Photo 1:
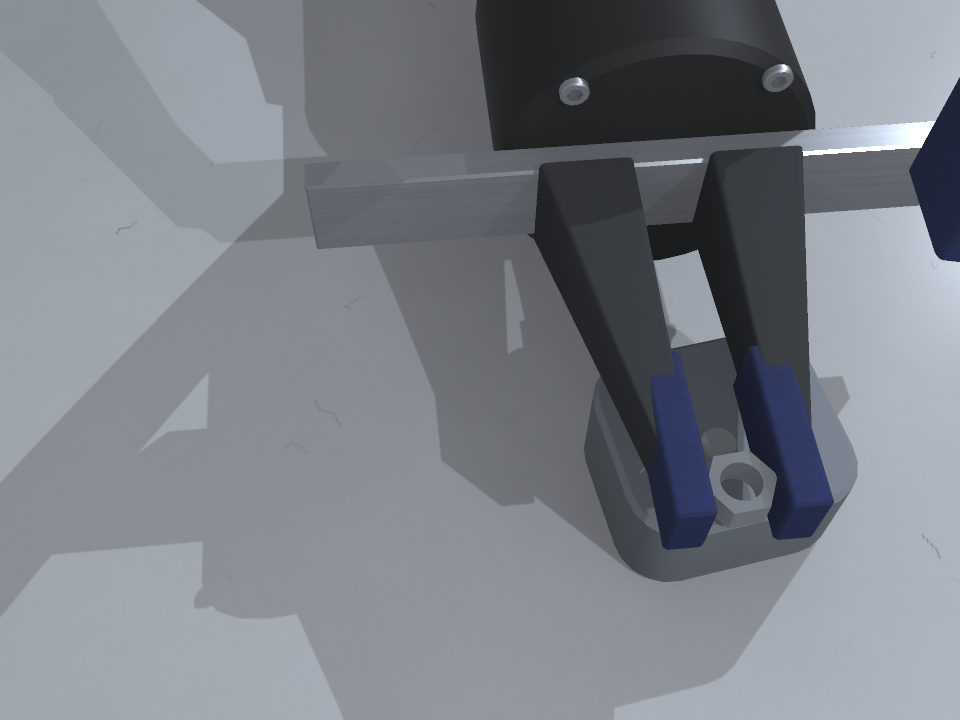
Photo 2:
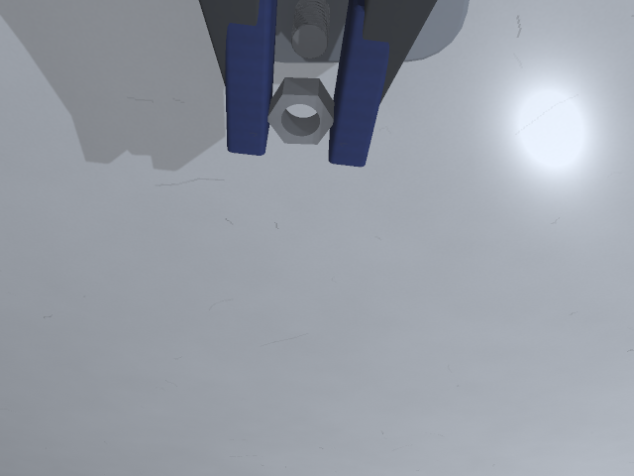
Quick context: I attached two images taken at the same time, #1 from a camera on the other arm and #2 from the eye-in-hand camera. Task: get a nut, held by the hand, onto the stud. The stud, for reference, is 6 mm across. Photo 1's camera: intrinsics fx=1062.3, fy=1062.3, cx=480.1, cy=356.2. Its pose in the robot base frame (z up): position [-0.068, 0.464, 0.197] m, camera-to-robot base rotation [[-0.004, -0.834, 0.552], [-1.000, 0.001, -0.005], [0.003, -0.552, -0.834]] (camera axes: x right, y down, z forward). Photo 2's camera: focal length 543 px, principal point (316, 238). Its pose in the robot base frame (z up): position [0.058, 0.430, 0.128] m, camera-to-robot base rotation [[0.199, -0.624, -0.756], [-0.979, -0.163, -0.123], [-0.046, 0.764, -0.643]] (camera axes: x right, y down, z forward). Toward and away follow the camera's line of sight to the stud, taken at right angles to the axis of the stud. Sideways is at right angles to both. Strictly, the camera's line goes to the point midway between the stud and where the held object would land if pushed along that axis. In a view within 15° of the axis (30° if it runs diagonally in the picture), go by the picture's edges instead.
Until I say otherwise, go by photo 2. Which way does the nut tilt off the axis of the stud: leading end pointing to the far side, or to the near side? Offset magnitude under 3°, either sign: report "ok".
ok
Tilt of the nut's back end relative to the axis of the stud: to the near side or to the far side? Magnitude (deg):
Near side, 1°
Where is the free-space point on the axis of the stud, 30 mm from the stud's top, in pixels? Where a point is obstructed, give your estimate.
(295, 176)
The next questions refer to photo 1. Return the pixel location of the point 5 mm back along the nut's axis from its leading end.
(741, 481)
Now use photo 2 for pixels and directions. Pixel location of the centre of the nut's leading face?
(302, 102)
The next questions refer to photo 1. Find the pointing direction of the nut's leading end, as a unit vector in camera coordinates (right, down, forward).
[0.00, 0.57, 0.82]
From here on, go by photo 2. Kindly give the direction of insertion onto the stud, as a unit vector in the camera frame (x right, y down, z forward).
[0.05, -0.76, 0.64]
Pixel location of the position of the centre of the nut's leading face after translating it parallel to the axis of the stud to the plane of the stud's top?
(303, 97)
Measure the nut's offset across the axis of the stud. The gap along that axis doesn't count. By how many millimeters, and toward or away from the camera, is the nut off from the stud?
10.2 mm away from the camera.
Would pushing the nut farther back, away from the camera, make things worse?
Yes
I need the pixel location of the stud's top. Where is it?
(309, 42)
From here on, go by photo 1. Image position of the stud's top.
(719, 442)
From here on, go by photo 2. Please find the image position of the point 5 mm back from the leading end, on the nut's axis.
(300, 120)
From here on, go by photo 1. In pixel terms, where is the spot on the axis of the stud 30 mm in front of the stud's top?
(761, 333)
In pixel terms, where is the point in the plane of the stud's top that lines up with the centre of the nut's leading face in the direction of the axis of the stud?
(733, 501)
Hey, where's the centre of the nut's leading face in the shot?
(734, 497)
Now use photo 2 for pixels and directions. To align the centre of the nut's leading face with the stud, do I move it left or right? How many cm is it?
Right, 0.01 cm
